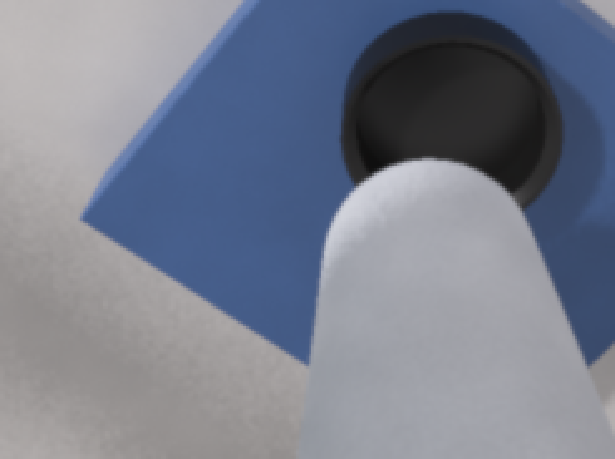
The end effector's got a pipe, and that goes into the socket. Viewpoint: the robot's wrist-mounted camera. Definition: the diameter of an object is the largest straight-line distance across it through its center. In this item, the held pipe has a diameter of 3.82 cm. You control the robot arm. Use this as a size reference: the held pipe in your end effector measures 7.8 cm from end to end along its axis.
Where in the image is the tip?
(429, 265)

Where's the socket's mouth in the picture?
(452, 138)

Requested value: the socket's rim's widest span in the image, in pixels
192 px

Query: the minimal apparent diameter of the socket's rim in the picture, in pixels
170 px

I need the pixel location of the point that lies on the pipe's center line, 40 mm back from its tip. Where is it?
(452, 437)

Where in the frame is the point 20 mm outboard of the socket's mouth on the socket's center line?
(462, 200)

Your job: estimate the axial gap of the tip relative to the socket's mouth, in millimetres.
29.1 mm

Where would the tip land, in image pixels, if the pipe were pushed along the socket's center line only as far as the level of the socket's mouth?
(421, 165)

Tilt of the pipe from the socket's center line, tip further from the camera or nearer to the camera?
Further

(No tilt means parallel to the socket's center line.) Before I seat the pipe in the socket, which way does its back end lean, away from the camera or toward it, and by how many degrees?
Toward the camera, by 13 degrees.

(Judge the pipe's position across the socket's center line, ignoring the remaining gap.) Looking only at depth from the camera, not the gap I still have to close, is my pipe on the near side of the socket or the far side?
It's on the far side.

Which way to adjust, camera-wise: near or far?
Near.

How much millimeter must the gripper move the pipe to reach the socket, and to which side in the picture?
7.3 mm to the right
